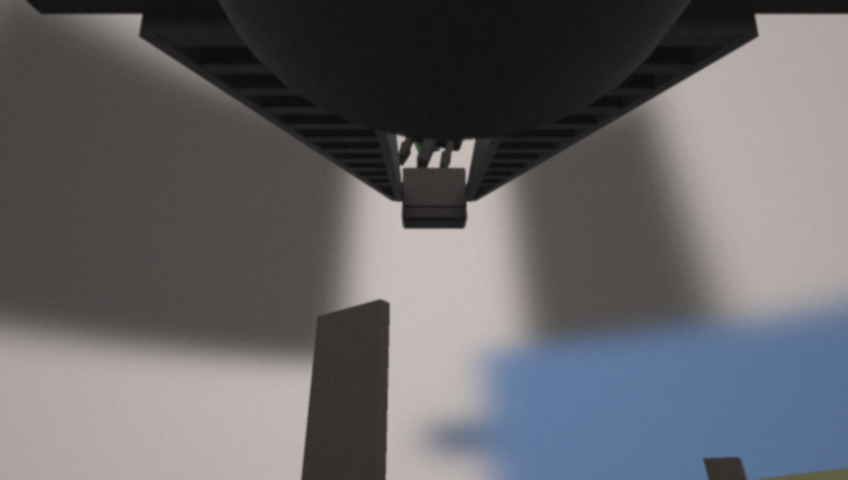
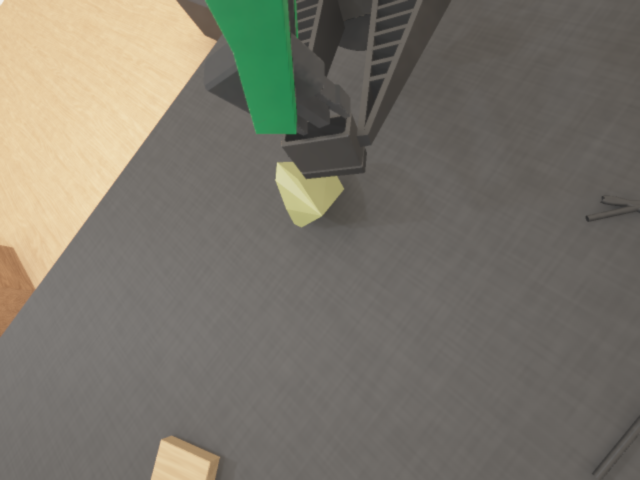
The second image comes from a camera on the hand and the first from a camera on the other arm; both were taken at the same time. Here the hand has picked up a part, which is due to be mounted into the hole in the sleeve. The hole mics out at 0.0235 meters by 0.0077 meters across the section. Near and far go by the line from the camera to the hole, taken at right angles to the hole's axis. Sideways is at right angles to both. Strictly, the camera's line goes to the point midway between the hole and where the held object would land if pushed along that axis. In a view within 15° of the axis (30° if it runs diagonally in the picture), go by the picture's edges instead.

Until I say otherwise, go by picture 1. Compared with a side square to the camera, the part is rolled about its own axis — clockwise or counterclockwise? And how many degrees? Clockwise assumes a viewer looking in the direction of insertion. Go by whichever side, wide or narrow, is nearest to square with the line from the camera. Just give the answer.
Clockwise, 14.1°

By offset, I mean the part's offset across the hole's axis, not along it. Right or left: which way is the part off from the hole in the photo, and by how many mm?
Left, 5.4 mm

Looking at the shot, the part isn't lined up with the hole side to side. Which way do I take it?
Right

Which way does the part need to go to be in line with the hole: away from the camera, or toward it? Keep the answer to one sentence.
It needs to go away from the camera.

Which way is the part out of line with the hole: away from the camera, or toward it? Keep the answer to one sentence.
It is out of line toward the camera.

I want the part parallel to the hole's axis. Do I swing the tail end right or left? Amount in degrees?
Left, 16.2°

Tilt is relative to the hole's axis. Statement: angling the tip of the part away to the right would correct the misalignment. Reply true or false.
true

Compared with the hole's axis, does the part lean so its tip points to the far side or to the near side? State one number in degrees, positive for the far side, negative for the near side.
-14.1

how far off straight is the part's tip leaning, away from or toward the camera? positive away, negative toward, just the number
-14.1°

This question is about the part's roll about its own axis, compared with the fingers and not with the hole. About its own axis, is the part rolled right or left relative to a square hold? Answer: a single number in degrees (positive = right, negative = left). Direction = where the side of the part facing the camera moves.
-10.1
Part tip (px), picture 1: [421, 164]
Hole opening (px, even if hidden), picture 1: [433, 173]
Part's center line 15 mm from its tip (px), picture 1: [430, 141]
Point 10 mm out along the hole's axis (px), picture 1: [433, 153]
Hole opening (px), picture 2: [314, 129]
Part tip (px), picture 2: [325, 117]
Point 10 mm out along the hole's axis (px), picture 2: [303, 108]
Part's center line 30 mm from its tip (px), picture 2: [256, 69]
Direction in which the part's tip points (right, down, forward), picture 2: [0.63, 0.13, 0.77]
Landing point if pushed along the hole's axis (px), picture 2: [329, 125]
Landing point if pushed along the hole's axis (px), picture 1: [421, 172]
